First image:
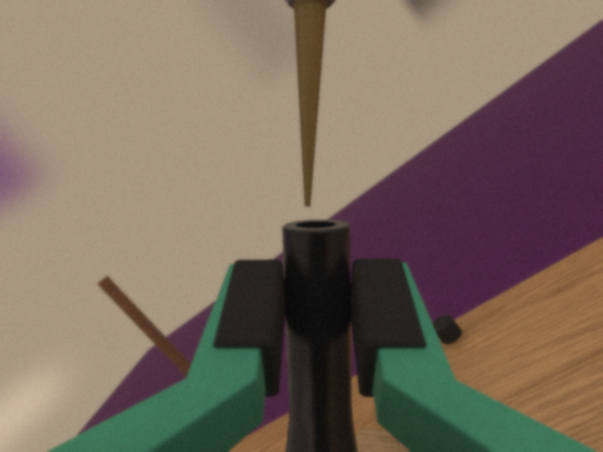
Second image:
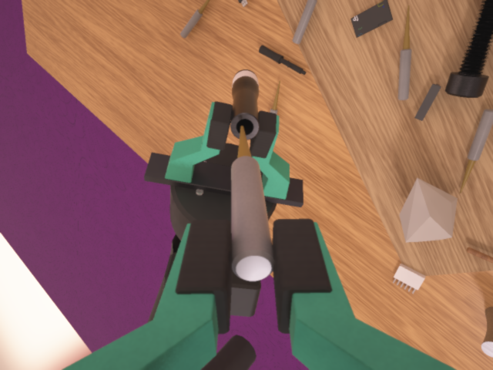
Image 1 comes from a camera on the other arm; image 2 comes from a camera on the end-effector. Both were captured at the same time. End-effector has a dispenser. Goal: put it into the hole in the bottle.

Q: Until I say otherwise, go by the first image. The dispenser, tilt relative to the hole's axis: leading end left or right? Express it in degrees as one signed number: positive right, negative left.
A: -2

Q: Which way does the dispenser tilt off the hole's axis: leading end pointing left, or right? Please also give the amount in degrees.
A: 2° left

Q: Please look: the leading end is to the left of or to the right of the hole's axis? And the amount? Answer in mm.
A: 1.6 mm left

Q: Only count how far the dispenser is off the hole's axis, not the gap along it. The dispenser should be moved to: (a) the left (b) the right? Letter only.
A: b

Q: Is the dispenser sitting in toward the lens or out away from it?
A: out

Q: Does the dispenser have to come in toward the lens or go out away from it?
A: in
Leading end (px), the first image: [307, 206]
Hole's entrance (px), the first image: [315, 224]
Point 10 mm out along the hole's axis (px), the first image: [314, 176]
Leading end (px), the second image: [242, 127]
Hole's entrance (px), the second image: [244, 127]
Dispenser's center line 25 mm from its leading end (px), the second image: [243, 150]
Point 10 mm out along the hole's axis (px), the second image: [244, 135]
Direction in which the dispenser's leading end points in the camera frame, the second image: [-0.04, -0.53, 0.85]
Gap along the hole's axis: 3.7 mm
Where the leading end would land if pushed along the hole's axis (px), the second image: [242, 124]
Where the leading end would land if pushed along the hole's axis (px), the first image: [308, 223]

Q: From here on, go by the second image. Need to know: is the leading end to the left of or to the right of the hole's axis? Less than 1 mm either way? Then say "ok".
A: Left
